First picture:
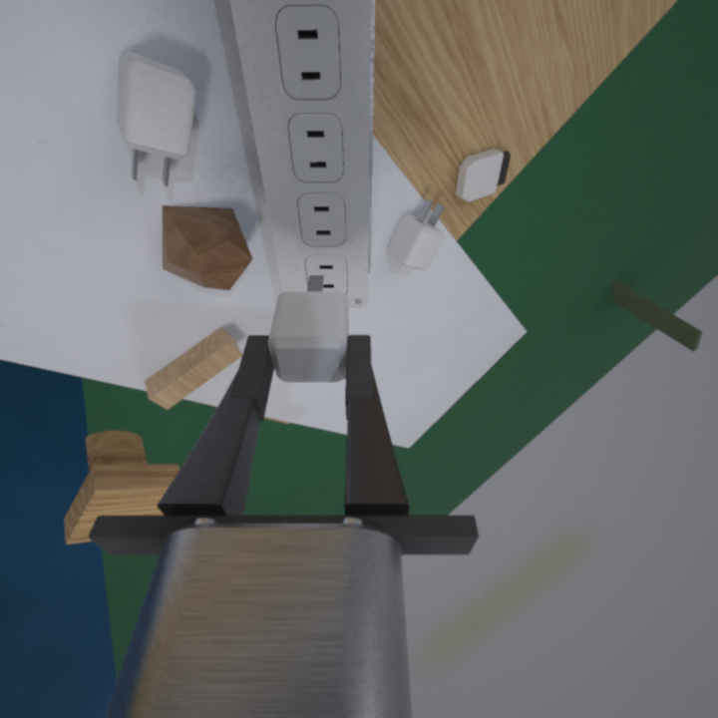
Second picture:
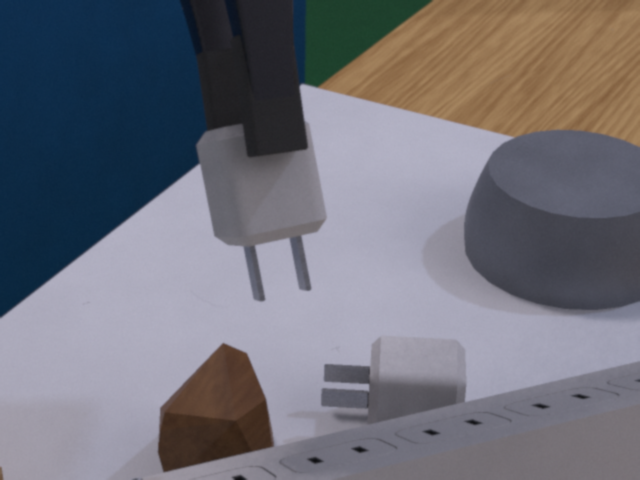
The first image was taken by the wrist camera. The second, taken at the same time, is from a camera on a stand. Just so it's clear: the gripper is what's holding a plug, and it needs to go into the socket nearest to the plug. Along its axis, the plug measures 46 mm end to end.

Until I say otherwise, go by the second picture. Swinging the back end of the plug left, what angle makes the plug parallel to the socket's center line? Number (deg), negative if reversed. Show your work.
Tip at (282, 295)
30 mm back along its center line: (260, 182)
If it were straight, that would be at (264, 181)
The difference has a component of 3.2 px left
At about 3.87 px/mm, that's 3.2 / 3.87 = 0.8 mm
Its back end leans asin(0.8 / 30) = 2° that way, so its tip points right
Final answer: -2
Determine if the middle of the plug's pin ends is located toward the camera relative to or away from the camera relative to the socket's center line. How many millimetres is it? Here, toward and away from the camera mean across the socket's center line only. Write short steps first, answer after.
The second picture: tip at (282, 295), socket at (337, 454)
The first picture: tip at (317, 287), socket at (322, 221)
Let g be the gap along the axis, d the offset away from the second picture's camera, and s the offset to the right in the second picture
s ≈ -7.5 mm
In the second picture it looks 42.8 mm out along the axis: 0.97 g + 0.23 d = 42.8
In the first picture it looks 1.8 mm across the axis (right is positive): -1.0 d + 0.09 s = 1.8
Solving: g = 44.7 mm, d = -2.5 mm
Final answer: Toward, 2.5 mm
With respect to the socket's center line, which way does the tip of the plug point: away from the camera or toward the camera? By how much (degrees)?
0 degrees
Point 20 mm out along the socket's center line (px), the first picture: (319, 242)
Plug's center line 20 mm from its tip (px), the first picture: (314, 318)
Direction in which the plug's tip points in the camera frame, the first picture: [0.00, -0.75, 0.66]
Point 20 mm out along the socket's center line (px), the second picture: (325, 381)
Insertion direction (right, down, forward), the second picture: [0.16, 0.98, 0.08]
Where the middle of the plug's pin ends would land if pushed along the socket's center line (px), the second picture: (310, 461)
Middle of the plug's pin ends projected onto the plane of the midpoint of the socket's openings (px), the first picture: (324, 235)
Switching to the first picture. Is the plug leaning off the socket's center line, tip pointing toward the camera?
Yes
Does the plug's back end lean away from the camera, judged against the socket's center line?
Yes
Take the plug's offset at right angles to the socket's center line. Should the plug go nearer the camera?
Yes
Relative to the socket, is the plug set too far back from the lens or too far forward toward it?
Too far back from the lens, 7.7 mm.
